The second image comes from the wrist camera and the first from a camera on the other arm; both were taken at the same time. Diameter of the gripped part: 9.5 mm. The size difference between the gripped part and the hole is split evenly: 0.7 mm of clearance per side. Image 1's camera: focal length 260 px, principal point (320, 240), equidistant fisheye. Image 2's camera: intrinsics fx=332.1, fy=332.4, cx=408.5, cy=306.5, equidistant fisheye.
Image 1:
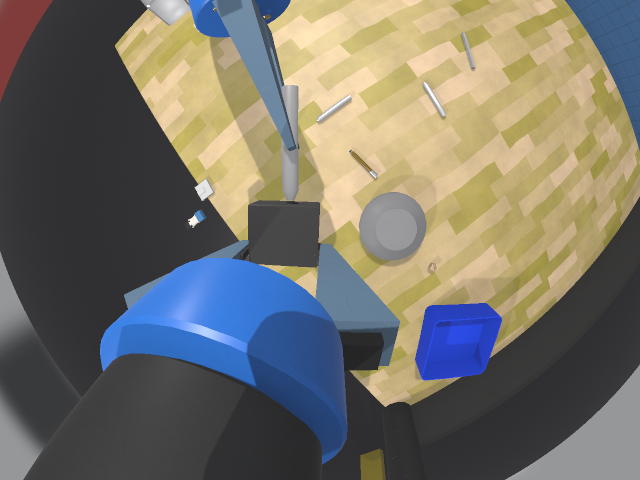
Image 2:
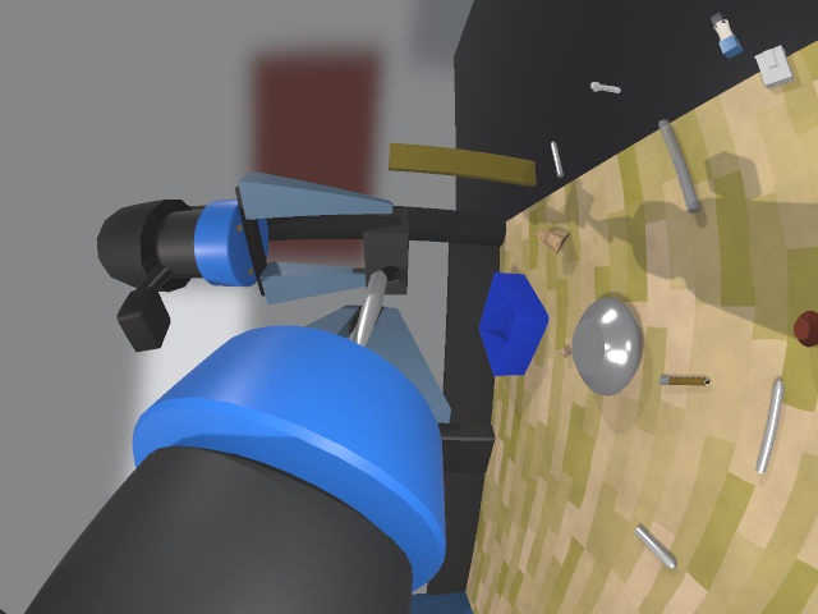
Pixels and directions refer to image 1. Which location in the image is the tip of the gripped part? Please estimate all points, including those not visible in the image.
(290, 200)
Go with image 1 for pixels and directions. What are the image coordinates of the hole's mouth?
(295, 202)
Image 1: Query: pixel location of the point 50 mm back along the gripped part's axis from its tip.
(289, 115)
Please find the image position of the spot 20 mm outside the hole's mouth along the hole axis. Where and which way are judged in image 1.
(296, 170)
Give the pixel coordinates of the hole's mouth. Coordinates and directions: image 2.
(390, 274)
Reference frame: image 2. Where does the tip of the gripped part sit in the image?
(380, 273)
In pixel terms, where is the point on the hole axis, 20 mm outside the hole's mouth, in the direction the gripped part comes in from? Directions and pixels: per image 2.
(390, 296)
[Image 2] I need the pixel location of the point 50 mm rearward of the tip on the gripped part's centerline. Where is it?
(365, 332)
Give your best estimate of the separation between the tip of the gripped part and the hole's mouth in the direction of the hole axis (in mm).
2.2 mm
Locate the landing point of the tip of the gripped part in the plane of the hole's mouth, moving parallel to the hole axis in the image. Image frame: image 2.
(380, 271)
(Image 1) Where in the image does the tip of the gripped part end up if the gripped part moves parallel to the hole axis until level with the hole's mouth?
(290, 203)
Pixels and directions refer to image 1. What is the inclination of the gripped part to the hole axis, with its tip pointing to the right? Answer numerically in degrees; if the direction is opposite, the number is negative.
3
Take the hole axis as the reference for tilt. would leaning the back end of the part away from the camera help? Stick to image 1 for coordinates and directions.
yes
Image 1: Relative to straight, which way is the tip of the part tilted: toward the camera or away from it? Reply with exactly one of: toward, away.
away
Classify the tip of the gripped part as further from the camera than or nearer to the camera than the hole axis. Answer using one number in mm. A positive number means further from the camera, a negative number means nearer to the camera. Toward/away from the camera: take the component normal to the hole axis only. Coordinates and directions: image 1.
-5.5
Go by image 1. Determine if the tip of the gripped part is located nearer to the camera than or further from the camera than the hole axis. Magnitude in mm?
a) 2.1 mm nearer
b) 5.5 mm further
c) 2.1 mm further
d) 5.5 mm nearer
d
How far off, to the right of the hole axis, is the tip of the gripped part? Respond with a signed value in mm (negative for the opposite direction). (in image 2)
-5.9
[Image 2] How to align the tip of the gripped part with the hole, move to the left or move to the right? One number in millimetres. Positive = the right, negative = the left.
5.9
